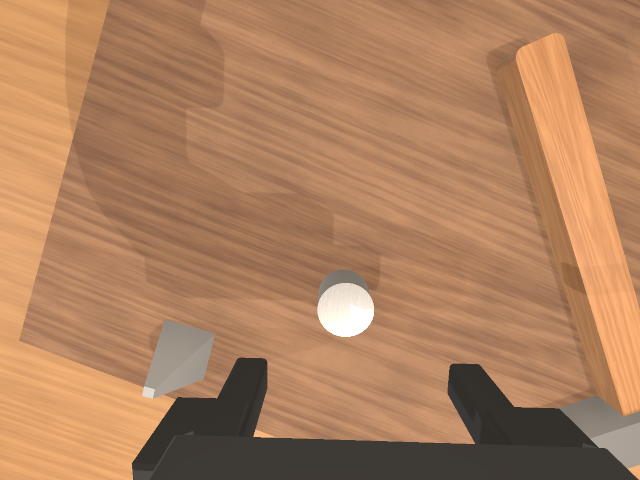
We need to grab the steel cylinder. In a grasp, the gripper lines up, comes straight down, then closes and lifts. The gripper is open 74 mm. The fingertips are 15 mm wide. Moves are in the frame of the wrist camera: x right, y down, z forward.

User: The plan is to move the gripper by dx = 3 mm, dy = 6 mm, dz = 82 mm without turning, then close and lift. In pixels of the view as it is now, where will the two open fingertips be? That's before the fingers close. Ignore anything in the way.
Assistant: (291, 334) and (405, 337)

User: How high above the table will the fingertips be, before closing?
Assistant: 8 mm

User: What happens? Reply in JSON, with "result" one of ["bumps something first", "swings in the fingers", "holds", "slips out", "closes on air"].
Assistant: {"result": "closes on air"}
